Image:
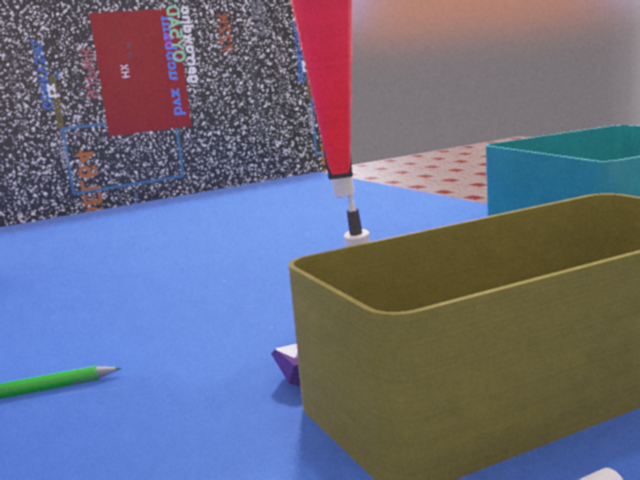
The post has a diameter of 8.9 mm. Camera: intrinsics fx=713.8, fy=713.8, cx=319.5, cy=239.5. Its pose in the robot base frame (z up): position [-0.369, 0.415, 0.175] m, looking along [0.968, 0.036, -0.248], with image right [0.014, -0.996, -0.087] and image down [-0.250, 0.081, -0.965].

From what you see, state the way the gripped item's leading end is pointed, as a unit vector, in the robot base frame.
[0.10, -0.11, -0.99]
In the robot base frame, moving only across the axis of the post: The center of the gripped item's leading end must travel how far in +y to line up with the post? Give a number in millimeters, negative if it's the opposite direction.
-3.4
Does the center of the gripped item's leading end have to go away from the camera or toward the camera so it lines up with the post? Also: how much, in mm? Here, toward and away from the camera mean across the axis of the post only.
Unclear from this view: somewhere between 7.0 mm toward and 3.0 mm away. I'd look again from closer, or from another side.
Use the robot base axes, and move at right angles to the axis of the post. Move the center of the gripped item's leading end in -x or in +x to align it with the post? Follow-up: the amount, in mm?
Can't tell exactly from this view: somewhere between 2.0 mm -x and 8.0 mm +x. A closer look or another angle would help.
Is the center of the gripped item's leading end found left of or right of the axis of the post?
Left
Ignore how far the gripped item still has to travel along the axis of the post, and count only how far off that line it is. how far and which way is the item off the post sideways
3.4 mm left
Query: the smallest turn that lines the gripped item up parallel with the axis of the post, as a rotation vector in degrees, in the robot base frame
[2, 0, 0]
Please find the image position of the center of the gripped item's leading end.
(344, 194)
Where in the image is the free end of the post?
(350, 194)
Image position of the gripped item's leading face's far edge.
(344, 191)
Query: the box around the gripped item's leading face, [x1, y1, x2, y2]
[334, 190, 355, 197]
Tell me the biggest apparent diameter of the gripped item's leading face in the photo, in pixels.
21 px
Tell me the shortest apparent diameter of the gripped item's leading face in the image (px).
6 px
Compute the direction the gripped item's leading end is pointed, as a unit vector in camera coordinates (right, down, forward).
[0.20, 0.92, 0.34]
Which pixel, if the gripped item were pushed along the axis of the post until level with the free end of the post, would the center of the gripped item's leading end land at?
(344, 195)
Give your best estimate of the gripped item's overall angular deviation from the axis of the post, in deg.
2°
